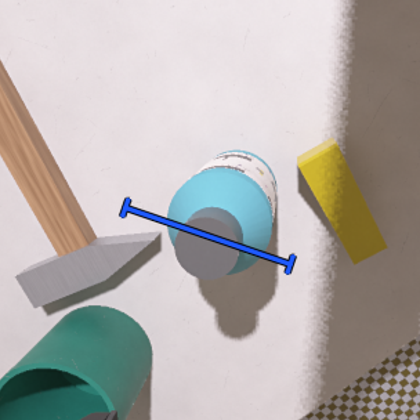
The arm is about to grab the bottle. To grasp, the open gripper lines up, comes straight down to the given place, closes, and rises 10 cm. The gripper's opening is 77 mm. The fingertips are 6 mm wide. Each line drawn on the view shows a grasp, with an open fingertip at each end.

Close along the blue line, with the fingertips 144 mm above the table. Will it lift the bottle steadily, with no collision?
Yes
